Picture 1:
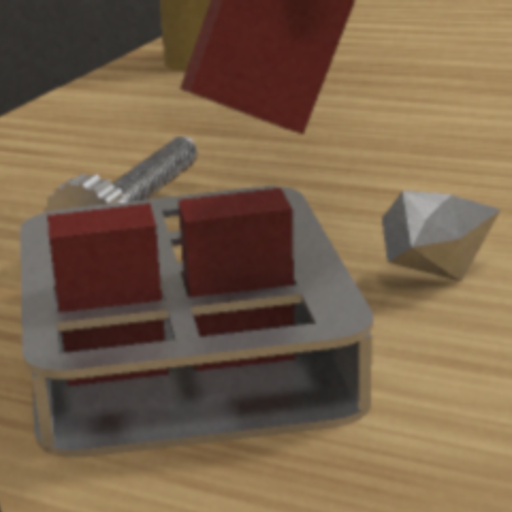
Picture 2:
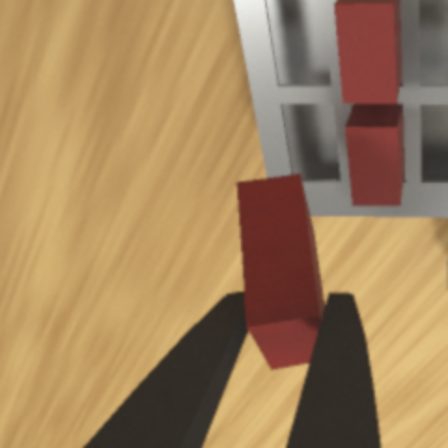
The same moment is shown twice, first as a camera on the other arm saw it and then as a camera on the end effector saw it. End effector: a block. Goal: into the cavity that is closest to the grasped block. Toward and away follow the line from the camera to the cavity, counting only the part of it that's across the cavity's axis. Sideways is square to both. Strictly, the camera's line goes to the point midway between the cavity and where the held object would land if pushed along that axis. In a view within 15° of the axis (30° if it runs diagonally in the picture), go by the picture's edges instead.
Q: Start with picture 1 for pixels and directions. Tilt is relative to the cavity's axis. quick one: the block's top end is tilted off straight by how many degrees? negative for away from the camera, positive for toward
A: -18°

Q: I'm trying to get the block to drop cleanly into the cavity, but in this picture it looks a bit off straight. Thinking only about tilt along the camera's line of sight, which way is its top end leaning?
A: Away from the camera

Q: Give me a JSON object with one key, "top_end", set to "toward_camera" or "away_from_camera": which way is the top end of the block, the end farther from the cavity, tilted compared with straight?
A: {"top_end": "away_from_camera"}

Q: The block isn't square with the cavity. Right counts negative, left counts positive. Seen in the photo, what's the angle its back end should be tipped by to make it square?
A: 24°

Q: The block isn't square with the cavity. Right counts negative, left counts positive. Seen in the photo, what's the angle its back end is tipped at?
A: -24°

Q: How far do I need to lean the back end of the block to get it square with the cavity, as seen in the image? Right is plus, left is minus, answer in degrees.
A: -24°

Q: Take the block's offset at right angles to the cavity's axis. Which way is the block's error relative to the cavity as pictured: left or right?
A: Left

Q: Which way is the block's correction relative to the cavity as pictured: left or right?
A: Right

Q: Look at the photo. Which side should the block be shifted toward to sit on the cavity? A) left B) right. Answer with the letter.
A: B
